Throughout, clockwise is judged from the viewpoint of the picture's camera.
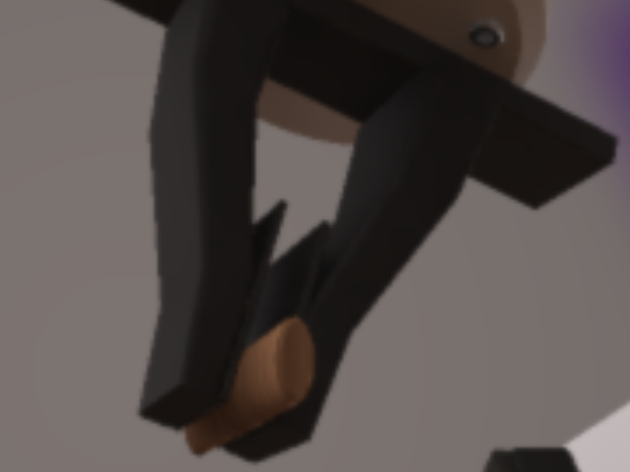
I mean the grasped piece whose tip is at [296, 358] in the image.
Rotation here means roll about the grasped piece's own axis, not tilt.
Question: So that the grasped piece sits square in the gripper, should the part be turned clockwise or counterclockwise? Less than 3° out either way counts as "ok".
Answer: Clockwise

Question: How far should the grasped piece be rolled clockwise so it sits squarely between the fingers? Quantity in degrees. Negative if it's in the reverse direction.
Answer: 15
